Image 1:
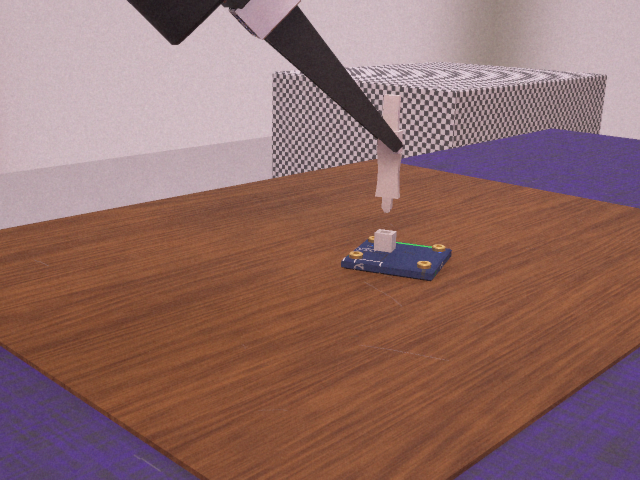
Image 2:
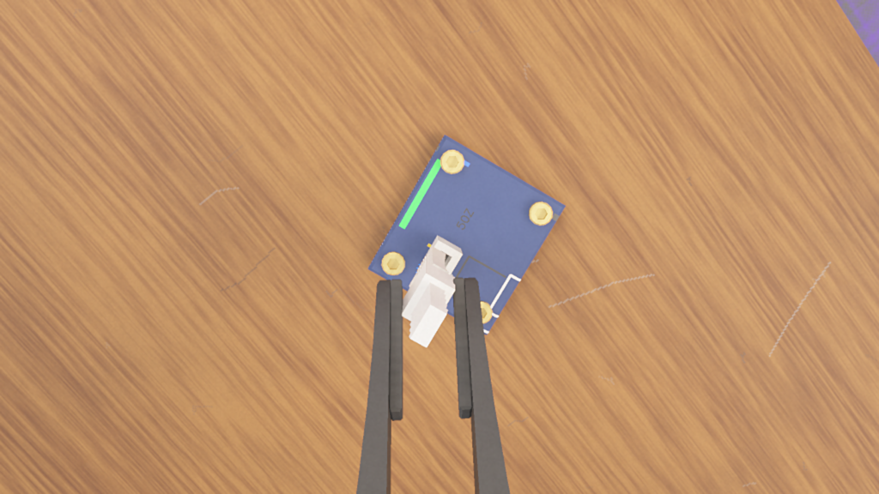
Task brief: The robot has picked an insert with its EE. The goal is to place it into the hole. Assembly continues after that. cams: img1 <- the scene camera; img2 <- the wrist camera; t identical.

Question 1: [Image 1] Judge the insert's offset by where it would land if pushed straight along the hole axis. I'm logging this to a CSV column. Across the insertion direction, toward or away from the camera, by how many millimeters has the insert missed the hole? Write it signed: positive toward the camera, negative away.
-4
